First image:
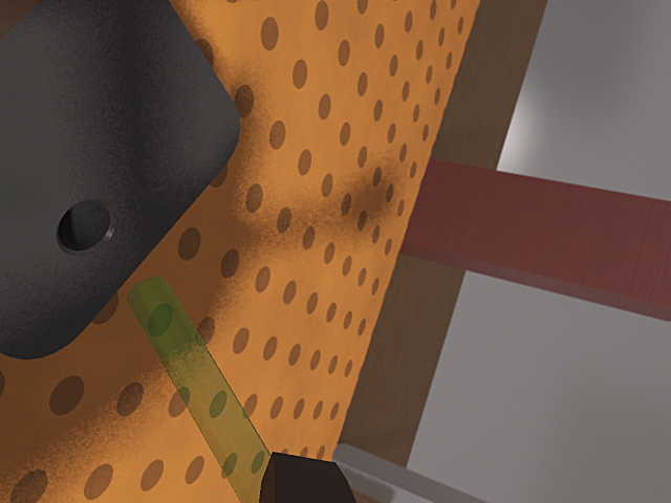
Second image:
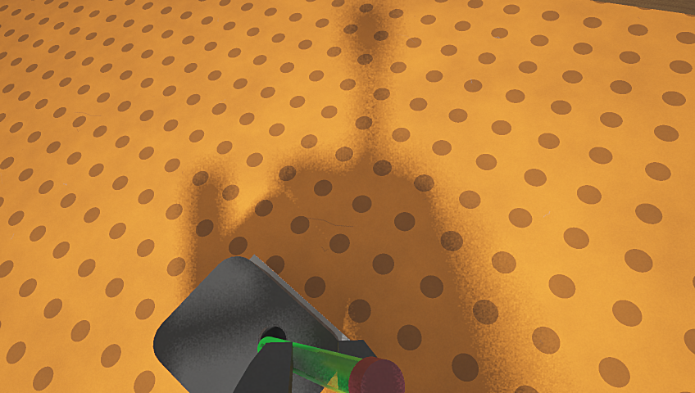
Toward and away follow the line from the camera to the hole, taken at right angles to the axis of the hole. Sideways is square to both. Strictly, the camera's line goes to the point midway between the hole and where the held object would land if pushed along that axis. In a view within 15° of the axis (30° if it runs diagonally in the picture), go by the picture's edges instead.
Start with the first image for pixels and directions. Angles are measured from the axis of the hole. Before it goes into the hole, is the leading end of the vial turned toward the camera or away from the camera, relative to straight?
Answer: toward
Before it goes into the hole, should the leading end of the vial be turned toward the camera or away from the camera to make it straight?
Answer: away
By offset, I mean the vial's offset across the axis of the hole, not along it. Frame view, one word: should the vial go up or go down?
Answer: up
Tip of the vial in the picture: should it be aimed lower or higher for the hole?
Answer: lower
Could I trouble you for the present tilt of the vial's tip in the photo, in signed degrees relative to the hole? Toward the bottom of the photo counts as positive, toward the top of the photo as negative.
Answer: -19°
